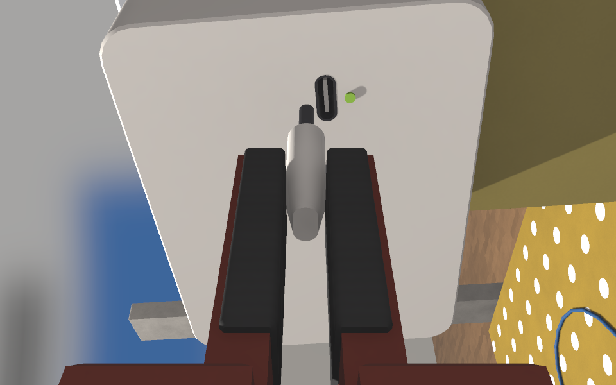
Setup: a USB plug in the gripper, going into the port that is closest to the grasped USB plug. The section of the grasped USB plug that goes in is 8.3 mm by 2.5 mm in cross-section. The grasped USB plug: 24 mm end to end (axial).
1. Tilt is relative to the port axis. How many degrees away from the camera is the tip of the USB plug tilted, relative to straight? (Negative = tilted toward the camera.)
-2°
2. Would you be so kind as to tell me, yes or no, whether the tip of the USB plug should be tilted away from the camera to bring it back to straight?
Yes
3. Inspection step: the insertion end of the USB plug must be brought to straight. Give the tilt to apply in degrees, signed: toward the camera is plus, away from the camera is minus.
-2°
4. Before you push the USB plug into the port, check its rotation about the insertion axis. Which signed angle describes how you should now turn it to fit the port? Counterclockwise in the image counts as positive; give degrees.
+5°
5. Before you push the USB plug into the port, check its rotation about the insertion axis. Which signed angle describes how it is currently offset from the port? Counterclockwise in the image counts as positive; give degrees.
-5°
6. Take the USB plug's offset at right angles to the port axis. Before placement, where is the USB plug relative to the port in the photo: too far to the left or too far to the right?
It's too far to the left.
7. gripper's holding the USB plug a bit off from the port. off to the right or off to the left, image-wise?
to the left
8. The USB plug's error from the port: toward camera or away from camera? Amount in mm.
Away from camera, 0.9 mm.
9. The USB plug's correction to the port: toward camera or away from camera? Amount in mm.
Toward camera, 0.9 mm.
